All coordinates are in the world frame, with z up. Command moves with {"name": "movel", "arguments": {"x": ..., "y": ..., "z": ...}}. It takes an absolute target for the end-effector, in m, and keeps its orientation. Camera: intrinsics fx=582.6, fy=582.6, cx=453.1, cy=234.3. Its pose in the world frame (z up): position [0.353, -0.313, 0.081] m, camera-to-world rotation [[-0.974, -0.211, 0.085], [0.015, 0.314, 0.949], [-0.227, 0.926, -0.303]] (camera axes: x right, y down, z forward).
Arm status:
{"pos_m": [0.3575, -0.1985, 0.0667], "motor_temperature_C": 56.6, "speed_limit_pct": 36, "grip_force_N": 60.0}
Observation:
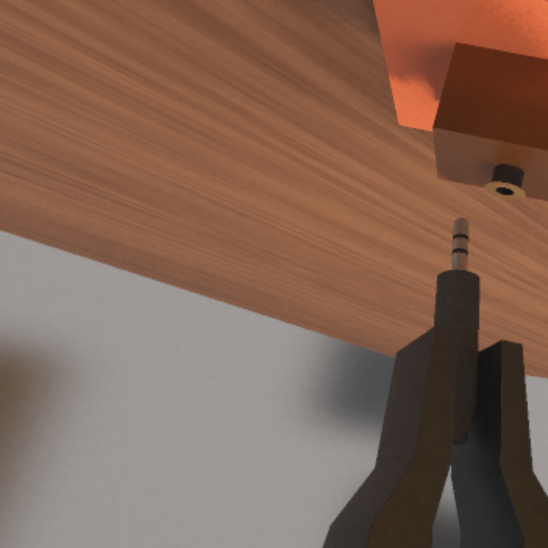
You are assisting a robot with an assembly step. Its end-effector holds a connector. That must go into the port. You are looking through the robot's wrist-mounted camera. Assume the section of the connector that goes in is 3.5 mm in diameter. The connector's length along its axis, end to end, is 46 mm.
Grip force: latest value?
60.0 N
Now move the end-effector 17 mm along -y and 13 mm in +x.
{"name": "movel", "arguments": {"x": 0.3705, "y": -0.2155, "z": 0.0667}}
